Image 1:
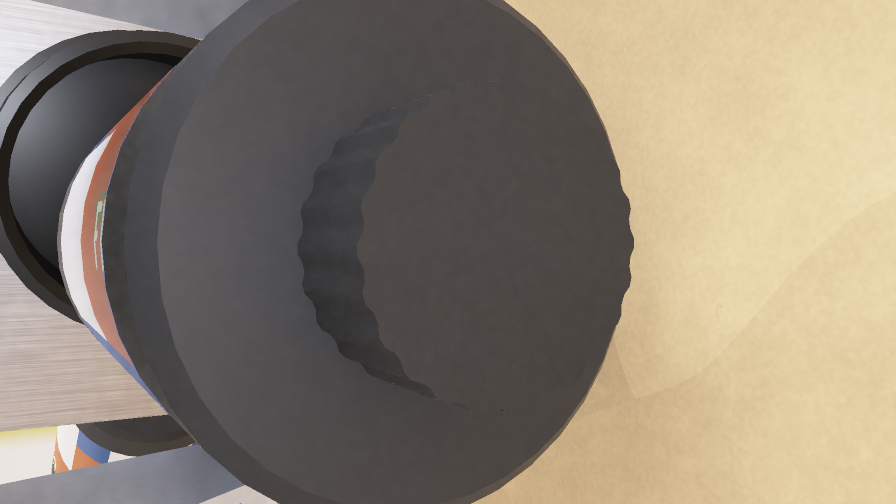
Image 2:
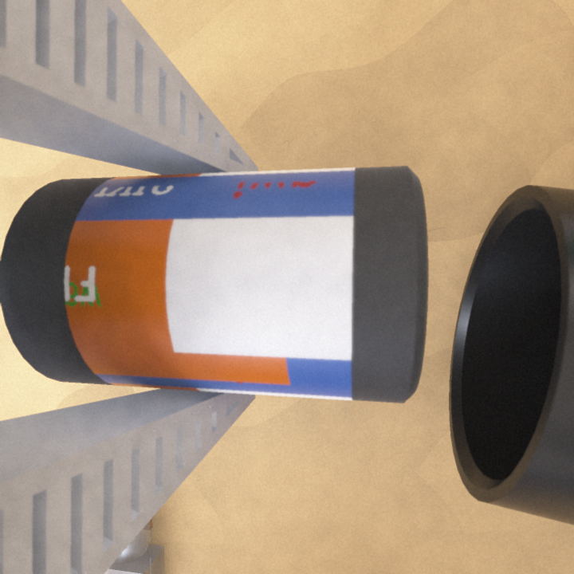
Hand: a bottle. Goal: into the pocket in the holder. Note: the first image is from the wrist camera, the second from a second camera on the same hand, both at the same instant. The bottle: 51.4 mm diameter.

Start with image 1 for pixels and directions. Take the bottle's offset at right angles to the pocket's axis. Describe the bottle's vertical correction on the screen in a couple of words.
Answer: Move it up
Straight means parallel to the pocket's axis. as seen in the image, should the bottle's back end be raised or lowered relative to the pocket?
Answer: it should be lowered.
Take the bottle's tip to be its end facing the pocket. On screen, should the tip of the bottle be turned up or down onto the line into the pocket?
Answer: up
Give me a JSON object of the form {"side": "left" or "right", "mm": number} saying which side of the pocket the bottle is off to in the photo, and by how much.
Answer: {"side": "right", "mm": 5.2}
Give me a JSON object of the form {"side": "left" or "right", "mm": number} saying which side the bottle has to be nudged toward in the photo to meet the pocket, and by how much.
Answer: {"side": "left", "mm": 5.2}
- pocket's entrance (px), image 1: (161, 188)
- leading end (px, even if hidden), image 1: (212, 242)
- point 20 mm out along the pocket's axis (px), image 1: (184, 200)
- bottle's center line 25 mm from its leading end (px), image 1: (250, 243)
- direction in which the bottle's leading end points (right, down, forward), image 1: [-0.51, -0.01, 0.86]
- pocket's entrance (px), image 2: (489, 337)
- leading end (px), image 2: (410, 284)
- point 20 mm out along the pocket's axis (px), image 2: (389, 319)
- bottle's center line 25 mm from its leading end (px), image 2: (299, 283)
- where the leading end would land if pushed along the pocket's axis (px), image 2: (487, 297)
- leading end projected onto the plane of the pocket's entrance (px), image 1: (192, 229)
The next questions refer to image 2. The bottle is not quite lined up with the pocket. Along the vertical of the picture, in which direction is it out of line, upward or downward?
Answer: Upward
